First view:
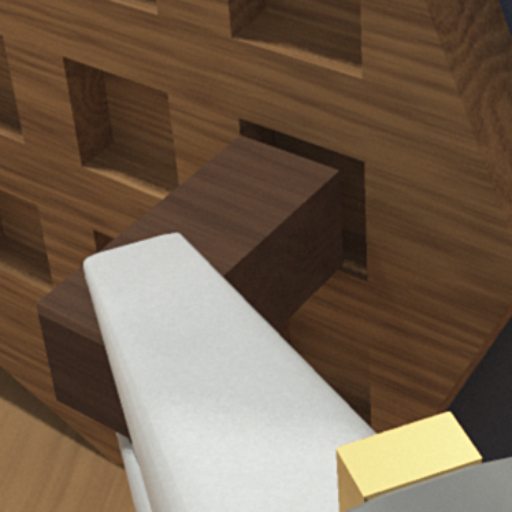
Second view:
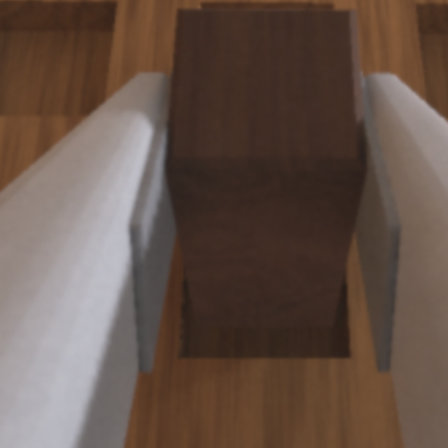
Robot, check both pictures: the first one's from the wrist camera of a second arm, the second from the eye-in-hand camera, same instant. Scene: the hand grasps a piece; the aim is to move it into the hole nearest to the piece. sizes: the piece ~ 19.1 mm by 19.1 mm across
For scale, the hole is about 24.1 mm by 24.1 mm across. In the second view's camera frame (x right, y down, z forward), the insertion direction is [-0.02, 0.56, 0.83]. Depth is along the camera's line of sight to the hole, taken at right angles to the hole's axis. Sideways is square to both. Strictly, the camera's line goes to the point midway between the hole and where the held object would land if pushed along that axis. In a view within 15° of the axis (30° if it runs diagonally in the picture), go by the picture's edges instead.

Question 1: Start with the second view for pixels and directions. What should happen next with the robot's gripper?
It's lined up and straight, so guide it straight in.
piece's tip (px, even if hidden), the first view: (295, 197)
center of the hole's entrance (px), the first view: (303, 200)
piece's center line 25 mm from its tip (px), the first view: (201, 281)
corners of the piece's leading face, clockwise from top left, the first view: (248, 138), (337, 170), (341, 256), (256, 222)
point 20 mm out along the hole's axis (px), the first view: (229, 266)
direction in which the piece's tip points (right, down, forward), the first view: [0.62, -0.53, 0.58]
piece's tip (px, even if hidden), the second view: (265, 264)
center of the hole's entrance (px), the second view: (265, 275)
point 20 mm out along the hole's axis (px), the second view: (265, 219)
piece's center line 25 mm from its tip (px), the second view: (265, 191)
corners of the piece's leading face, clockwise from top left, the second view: (209, 210), (321, 211), (325, 323), (204, 323)
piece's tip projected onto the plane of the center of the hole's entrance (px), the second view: (265, 265)
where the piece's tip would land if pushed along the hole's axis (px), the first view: (295, 197)
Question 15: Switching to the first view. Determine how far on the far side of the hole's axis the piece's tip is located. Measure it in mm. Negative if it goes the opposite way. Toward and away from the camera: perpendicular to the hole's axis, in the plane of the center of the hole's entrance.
0.9
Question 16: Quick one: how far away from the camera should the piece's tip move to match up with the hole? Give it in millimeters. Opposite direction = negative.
-0.9
